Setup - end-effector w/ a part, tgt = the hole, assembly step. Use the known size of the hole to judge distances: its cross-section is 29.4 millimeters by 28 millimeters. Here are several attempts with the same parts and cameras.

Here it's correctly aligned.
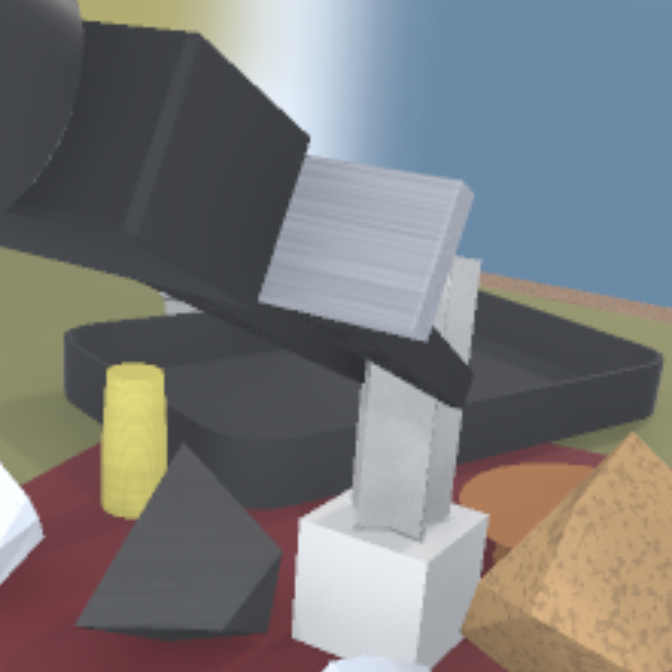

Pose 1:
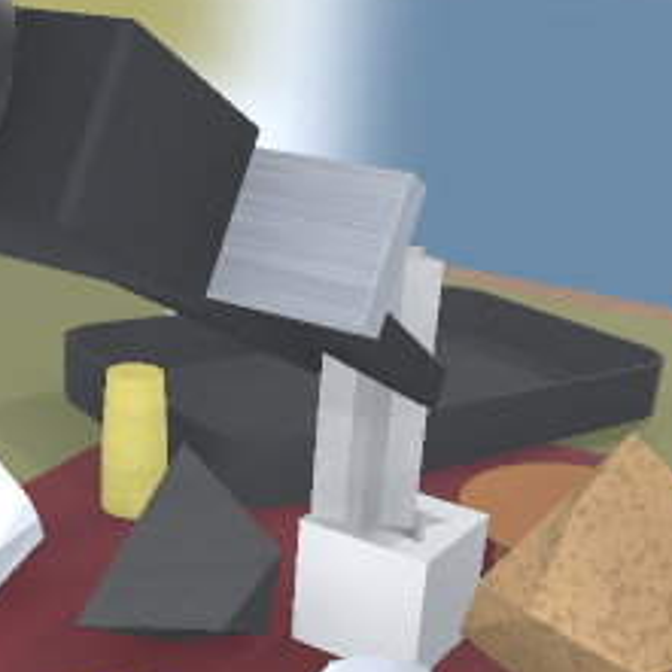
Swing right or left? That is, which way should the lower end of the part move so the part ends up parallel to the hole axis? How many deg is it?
0.0°
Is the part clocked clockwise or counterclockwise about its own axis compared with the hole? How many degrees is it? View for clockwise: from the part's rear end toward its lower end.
28.2° clockwise
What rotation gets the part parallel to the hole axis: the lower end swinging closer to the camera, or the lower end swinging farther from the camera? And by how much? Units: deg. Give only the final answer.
0.0°
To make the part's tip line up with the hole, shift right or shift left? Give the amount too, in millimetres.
8.9 mm right
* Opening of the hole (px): (396, 516)
